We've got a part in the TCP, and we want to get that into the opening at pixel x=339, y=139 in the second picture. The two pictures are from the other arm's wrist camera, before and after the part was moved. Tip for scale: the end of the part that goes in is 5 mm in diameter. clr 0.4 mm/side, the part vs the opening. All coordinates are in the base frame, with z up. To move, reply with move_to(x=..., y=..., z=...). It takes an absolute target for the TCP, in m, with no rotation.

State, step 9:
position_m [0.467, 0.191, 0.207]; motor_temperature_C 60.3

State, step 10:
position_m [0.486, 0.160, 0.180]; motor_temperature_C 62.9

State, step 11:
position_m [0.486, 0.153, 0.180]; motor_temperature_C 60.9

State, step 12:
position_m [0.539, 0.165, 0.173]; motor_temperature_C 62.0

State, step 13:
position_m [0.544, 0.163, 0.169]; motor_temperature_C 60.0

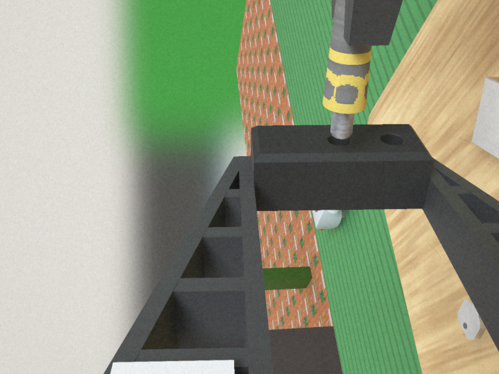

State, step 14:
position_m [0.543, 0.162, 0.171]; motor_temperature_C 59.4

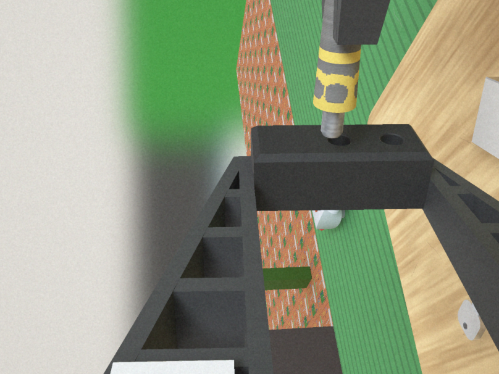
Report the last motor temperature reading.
59.4 C
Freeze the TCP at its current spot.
move_to(x=0.543, y=0.162, z=0.171)
